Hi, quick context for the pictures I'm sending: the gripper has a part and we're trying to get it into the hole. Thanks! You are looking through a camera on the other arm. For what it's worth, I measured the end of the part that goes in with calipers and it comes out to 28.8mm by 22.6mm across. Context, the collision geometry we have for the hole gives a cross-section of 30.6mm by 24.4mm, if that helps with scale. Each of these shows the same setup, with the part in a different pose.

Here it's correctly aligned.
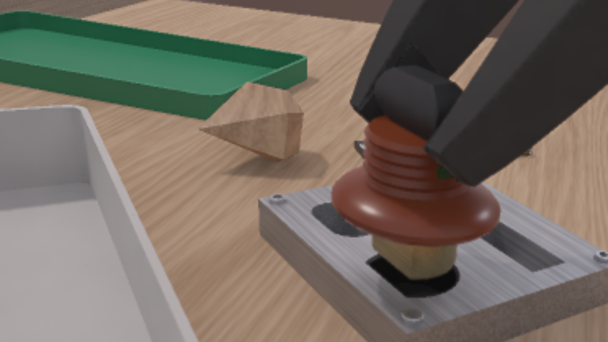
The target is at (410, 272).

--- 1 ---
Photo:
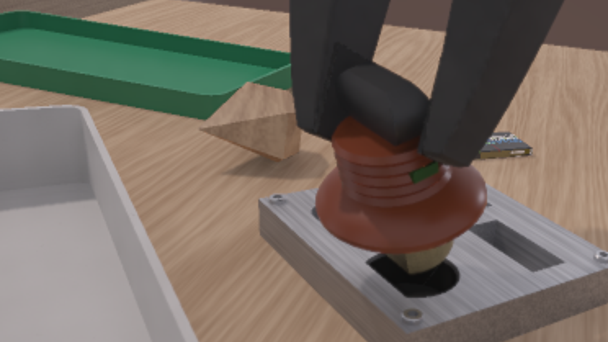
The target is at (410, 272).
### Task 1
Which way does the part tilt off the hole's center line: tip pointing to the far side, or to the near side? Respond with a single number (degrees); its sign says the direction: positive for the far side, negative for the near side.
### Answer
11
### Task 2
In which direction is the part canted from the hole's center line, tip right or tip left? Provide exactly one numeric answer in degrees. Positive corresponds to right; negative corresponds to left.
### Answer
11
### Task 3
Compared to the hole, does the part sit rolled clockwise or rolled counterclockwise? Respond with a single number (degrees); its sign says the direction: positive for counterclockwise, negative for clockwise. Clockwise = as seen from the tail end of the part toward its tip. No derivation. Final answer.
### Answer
1
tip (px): (410, 247)

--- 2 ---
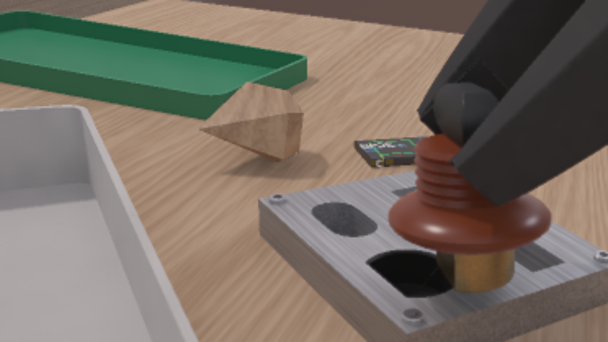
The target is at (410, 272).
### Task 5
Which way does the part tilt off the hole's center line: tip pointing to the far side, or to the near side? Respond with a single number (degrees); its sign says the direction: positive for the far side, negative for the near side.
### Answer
-6
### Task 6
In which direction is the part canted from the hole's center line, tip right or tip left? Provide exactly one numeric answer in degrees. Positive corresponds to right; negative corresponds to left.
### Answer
6
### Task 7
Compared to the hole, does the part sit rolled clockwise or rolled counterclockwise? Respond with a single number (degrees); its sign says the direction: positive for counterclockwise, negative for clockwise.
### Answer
-21
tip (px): (470, 275)

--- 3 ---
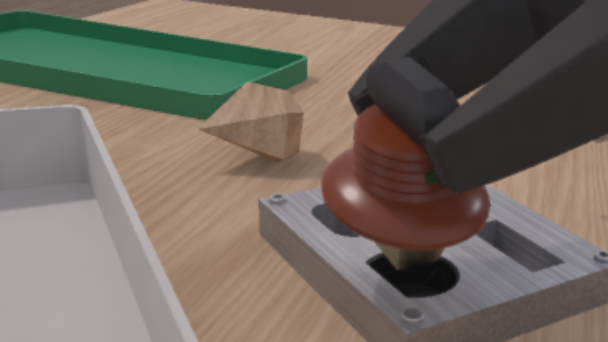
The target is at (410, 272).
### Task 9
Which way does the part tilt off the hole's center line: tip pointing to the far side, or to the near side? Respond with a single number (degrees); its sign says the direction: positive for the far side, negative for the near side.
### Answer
11
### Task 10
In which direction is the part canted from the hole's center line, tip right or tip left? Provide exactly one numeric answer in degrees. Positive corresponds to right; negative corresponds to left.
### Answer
-1
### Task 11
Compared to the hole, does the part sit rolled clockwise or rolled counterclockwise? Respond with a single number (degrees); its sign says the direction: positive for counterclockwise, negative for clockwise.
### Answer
-2
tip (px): (401, 243)
